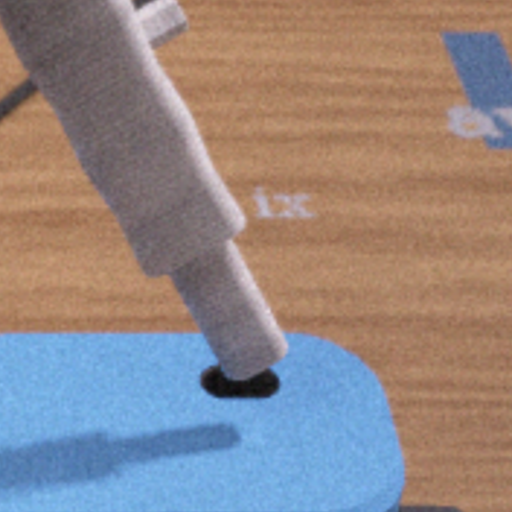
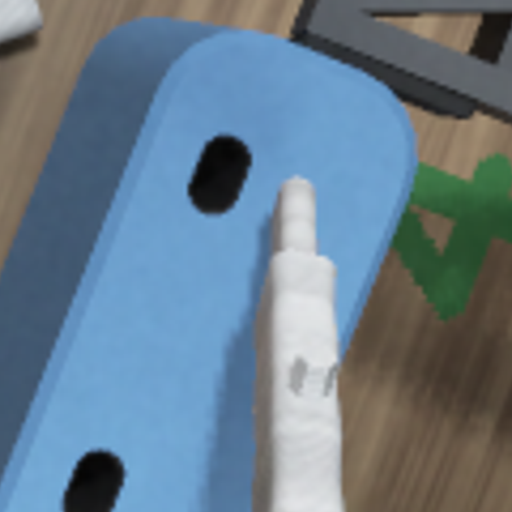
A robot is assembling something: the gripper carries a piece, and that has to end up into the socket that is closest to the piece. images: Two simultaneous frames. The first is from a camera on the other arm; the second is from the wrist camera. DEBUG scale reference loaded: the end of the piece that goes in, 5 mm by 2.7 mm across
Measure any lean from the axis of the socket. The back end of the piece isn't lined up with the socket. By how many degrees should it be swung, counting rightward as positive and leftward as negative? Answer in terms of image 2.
+11°
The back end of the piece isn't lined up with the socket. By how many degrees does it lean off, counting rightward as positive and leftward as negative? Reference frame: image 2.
-11°
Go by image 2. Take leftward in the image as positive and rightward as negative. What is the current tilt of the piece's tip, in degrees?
-11°
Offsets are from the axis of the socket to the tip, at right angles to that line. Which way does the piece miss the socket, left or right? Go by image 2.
right
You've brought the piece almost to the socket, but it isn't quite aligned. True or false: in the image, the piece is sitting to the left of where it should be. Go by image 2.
False
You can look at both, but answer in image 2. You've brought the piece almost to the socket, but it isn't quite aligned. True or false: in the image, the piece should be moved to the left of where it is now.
True
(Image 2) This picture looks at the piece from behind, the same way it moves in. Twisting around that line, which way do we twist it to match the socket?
Clockwise.
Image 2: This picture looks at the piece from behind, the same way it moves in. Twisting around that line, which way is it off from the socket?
Counterclockwise.
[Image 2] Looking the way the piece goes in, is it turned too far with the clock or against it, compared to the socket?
Against it
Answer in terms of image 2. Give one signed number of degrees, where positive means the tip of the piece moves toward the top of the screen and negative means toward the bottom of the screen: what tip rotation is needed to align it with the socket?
-25
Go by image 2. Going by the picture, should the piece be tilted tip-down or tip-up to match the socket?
tip-down
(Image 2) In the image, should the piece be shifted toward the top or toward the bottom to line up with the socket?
Toward the top
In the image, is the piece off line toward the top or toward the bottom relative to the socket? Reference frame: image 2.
Toward the bottom
